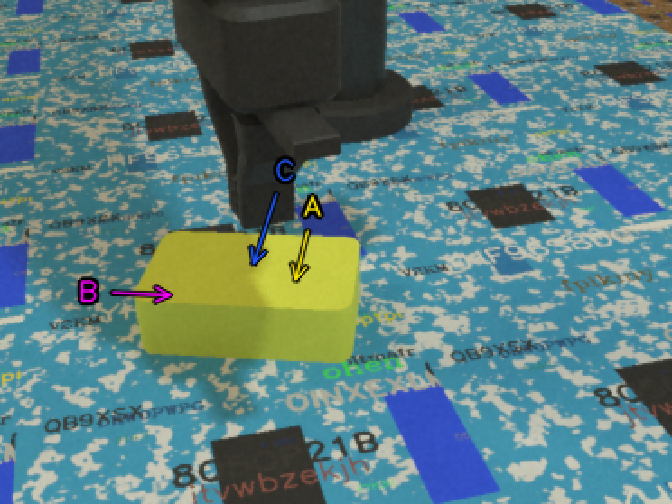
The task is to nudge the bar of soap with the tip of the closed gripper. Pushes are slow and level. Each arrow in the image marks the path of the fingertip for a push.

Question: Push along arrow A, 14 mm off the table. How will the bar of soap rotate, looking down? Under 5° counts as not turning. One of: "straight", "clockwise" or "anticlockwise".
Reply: clockwise
